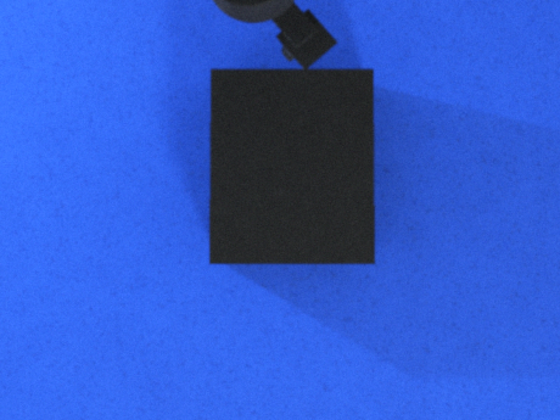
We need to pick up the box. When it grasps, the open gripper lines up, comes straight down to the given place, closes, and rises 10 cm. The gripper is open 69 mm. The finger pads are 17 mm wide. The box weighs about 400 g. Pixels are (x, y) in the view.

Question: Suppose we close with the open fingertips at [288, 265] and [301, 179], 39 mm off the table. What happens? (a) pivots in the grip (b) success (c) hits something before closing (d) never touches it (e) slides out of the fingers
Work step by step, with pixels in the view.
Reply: Way in: a finger hits the box at [314, 177].
Answer: c
